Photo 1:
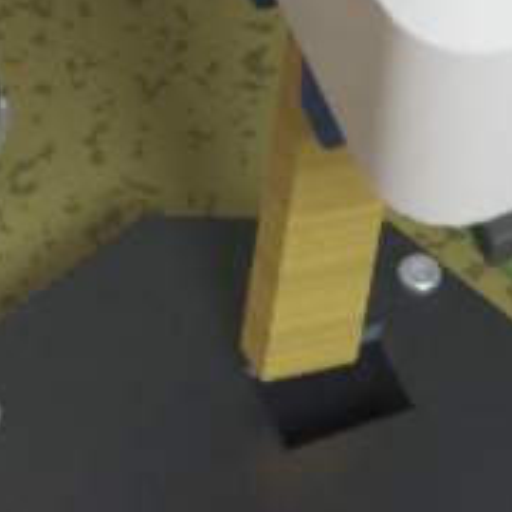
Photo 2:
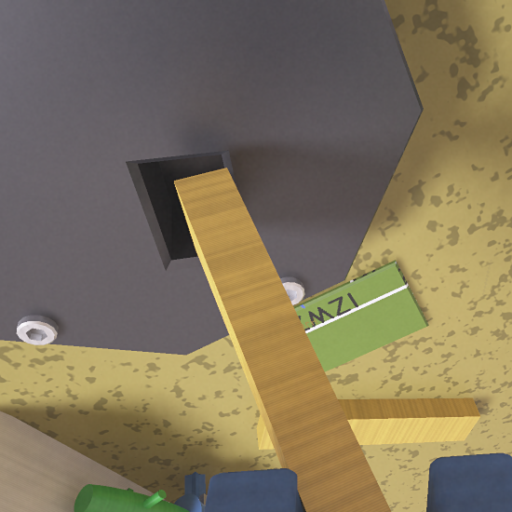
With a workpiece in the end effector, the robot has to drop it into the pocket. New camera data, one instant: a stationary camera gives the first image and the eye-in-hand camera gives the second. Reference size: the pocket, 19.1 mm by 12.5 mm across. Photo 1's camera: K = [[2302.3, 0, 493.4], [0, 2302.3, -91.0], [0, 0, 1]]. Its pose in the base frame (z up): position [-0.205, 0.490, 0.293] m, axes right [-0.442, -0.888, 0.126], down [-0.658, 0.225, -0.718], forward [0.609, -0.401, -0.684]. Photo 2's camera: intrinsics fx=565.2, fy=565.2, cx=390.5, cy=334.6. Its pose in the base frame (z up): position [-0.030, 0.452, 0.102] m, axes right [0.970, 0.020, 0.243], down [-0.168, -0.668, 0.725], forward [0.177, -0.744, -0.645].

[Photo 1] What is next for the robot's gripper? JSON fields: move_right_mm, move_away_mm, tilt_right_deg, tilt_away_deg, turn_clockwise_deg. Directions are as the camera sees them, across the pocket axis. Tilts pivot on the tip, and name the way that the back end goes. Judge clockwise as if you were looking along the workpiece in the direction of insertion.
{"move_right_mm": 5.6, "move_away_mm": -0.6, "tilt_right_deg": -2, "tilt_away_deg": -15, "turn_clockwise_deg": 0}
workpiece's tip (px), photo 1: [298, 354]
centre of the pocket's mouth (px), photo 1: [334, 386]
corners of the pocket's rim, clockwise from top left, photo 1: [254, 373], [377, 332], [413, 400], [288, 443]
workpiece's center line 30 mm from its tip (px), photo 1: [327, 178]
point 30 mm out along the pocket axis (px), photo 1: [352, 255]
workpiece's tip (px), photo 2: [210, 210]
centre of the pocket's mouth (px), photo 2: [194, 215]
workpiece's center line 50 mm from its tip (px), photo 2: [339, 509]
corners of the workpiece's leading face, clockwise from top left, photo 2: [173, 180], [227, 167], [241, 236], [195, 249]
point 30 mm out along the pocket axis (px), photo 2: [199, 350]
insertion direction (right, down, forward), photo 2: [-0.24, -0.72, 0.64]
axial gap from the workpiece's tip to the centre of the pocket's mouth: 5.9 mm
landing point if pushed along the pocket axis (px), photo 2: [209, 189]
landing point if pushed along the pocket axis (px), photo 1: [295, 378]

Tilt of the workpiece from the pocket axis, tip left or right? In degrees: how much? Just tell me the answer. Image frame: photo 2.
left, 14 degrees

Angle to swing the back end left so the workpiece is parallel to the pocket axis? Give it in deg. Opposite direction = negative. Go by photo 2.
14
